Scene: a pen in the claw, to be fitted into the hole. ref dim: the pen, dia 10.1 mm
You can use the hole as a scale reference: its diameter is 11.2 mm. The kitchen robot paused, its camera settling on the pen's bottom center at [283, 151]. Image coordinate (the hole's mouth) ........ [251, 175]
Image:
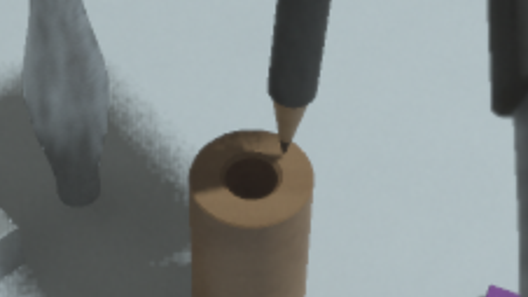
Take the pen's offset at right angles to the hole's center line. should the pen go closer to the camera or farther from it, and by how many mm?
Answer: closer to the camera, 5.5 mm
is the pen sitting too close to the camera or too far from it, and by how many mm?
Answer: too far from the camera, 5.5 mm
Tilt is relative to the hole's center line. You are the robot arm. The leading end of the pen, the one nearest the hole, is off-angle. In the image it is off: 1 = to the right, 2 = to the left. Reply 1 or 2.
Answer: 2
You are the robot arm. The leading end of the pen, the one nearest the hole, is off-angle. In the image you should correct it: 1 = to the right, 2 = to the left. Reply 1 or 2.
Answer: 1
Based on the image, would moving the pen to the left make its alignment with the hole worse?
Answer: No
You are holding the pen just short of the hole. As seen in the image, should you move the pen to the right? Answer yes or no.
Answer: No
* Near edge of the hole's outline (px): [250, 196]
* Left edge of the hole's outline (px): [224, 174]
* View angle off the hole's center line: 39.1°
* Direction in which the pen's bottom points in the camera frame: [-0.11, 0.72, 0.68]
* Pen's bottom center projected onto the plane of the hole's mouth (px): [283, 156]
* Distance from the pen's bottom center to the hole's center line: 8.6 mm
